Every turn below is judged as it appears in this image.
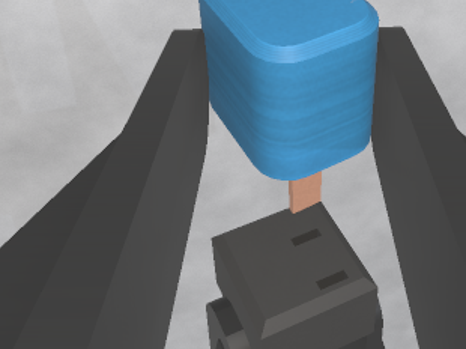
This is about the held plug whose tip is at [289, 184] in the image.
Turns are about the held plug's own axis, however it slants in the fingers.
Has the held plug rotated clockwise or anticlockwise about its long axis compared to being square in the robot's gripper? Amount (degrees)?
29° anticlockwise
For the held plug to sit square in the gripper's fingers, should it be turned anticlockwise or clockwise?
clockwise
